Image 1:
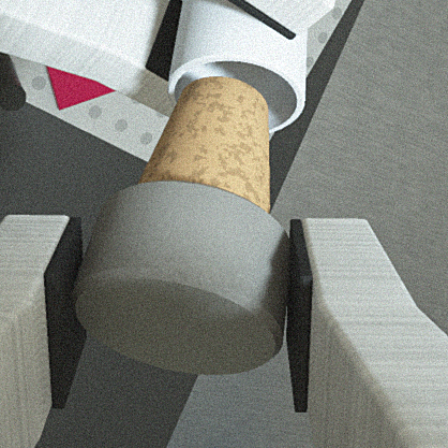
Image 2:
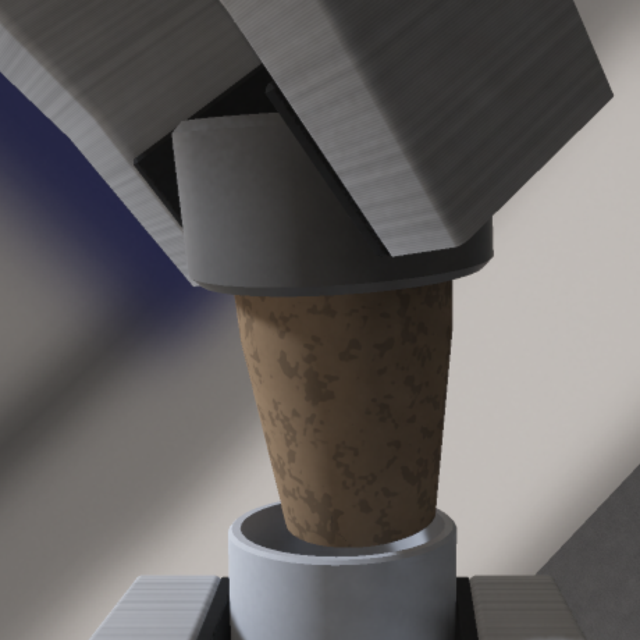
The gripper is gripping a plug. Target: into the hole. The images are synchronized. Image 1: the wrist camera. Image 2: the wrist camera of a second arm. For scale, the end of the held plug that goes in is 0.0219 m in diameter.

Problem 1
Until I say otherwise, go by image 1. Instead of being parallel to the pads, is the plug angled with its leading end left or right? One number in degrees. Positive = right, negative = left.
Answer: 9
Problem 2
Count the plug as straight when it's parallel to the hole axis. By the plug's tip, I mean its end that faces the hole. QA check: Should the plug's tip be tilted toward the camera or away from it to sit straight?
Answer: The tip should be tilted 6° toward the camera.
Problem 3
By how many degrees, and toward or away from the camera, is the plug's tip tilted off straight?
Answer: 6 degrees, away from the camera.
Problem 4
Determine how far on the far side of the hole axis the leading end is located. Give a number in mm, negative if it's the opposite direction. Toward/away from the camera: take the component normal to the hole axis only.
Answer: 1.2
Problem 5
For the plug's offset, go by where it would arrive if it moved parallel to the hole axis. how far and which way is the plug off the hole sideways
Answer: 1.9 mm left
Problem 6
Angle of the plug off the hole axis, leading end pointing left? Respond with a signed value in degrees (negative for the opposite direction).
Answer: -4
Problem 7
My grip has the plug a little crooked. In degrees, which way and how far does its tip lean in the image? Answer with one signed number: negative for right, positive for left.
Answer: -4°
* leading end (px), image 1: [223, 107]
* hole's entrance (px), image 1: [235, 99]
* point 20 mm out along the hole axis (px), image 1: [224, 198]
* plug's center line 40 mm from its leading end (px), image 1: [177, 315]
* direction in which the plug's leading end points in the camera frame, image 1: [0.17, -0.70, 0.70]
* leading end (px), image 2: [361, 514]
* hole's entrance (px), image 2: [343, 523]
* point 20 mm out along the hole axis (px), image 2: [341, 343]
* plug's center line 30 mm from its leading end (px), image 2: [340, 240]
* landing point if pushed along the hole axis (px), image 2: [361, 525]
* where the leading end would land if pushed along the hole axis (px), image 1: [224, 102]
